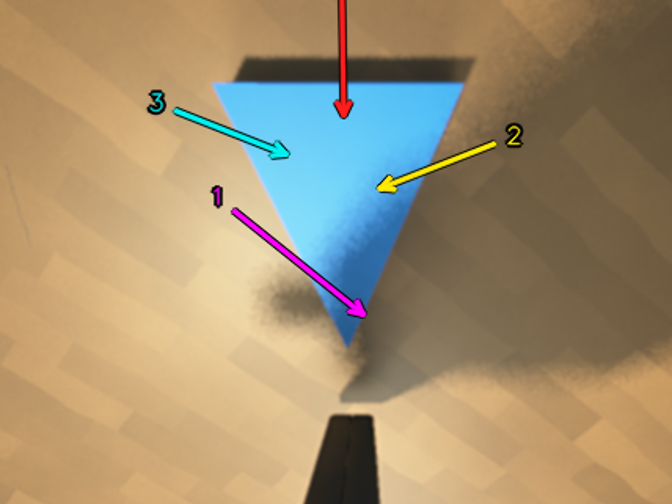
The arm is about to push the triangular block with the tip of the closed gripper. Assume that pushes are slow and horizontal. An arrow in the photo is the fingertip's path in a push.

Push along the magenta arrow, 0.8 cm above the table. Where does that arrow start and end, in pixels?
From (234, 211) to (363, 314)

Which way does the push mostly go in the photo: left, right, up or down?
right

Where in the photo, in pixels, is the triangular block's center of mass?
(344, 180)

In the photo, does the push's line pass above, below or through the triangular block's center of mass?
Below it

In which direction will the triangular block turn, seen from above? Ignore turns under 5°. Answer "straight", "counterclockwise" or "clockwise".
counterclockwise
